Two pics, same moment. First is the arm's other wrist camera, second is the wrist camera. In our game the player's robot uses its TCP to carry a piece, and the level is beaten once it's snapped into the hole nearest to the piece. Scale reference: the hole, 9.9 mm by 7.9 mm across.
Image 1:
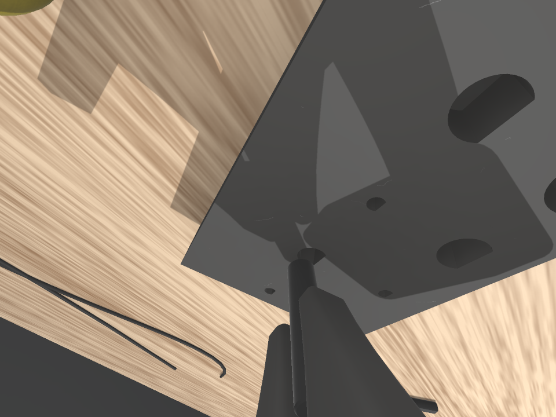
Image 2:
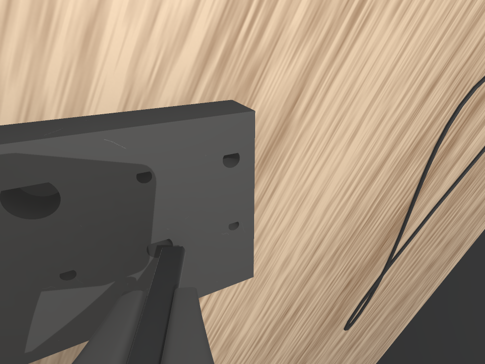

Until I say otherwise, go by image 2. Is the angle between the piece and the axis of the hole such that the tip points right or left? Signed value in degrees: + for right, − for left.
+21.0

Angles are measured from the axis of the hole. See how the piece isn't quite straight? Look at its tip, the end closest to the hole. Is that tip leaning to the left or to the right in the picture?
Right

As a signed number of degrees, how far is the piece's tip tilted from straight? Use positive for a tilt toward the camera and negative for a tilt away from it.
-2.5°

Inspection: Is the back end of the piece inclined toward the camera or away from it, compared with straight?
The back end is inclined 2.5° toward the camera.

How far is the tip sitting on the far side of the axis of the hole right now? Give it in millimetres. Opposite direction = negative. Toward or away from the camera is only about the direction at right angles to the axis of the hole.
+1.3

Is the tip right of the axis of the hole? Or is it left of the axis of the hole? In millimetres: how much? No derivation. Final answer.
Right, 4.4 mm

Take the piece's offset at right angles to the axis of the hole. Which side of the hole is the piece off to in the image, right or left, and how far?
Right, 4.4 mm

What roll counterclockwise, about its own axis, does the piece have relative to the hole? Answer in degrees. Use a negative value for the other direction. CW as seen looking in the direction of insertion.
0.0
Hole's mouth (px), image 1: (311, 257)
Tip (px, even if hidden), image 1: (300, 269)
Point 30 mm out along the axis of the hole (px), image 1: (298, 349)
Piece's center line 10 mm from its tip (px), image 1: (303, 289)
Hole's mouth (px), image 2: (160, 247)
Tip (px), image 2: (173, 251)
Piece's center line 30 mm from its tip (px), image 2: (155, 324)
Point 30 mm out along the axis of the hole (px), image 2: (177, 312)
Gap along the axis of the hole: 3.0 mm
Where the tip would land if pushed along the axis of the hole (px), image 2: (172, 246)
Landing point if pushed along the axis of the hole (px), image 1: (302, 261)
